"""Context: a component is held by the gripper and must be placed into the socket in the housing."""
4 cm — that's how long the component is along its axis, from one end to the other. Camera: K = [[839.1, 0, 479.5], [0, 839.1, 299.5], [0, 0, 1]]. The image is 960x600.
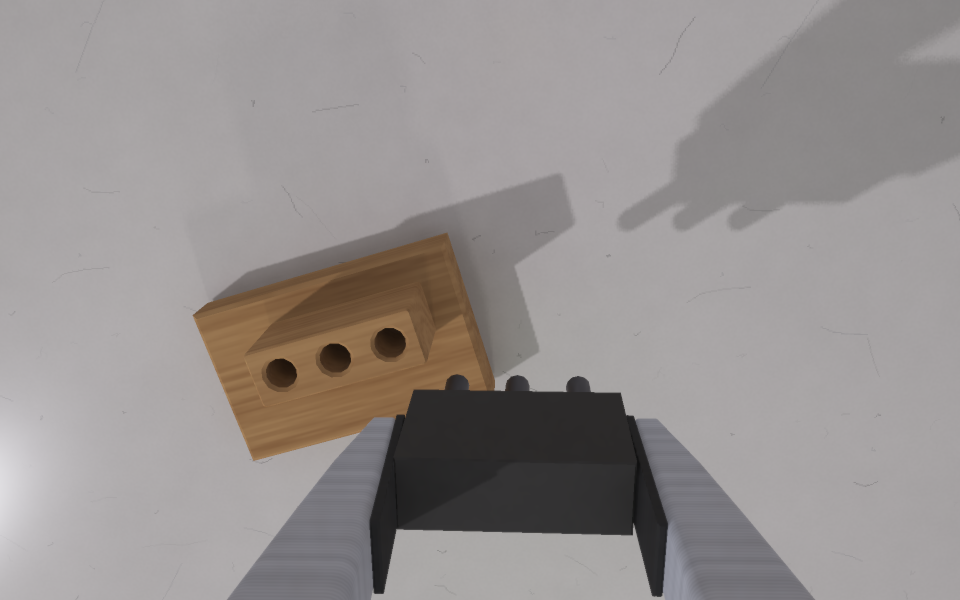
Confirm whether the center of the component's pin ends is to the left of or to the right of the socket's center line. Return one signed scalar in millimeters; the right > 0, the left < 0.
37.0
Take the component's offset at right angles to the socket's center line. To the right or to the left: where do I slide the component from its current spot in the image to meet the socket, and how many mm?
To the left, 37.0 mm
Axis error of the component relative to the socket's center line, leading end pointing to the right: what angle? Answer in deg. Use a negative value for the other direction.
0
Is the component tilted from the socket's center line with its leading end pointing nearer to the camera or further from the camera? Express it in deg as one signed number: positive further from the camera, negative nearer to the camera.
-3
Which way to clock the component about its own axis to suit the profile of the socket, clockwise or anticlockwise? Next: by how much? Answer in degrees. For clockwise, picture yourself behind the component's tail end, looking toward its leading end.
anticlockwise, 17°
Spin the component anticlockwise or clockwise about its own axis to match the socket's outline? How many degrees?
anticlockwise, 17°
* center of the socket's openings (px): (334, 359)
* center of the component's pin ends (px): (517, 386)
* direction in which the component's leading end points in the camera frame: [0.06, -0.33, 0.94]
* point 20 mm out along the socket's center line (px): (312, 398)
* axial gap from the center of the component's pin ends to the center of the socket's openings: 5.1 mm
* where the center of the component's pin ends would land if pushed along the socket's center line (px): (517, 376)
